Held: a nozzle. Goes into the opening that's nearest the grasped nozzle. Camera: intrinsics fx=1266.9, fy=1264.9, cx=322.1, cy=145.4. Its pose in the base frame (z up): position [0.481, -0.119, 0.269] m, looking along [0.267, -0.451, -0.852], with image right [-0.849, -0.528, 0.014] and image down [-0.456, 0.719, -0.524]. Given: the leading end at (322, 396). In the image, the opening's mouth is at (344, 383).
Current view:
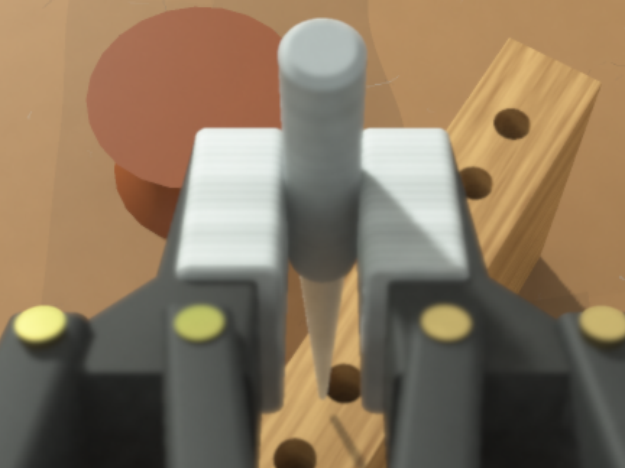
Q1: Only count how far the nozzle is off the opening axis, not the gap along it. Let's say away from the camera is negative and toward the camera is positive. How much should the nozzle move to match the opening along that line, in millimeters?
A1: -3 mm
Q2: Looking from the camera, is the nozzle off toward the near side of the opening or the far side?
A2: Near side
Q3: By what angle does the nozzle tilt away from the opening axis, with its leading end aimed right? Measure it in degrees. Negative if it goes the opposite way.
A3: 1
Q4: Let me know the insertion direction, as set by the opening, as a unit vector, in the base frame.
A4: [0.00, 0.00, -1.00]
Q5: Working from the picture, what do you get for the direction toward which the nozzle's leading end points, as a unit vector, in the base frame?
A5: [-0.01, 0.00, -1.00]
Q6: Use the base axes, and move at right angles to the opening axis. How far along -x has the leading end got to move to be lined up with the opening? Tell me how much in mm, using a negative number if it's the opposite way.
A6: 2
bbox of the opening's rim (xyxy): [322, 363, 365, 403]
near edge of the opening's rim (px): (343, 403)
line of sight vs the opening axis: 21°
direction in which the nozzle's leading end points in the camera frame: [0.00, 0.53, 0.85]
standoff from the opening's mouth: 2 mm
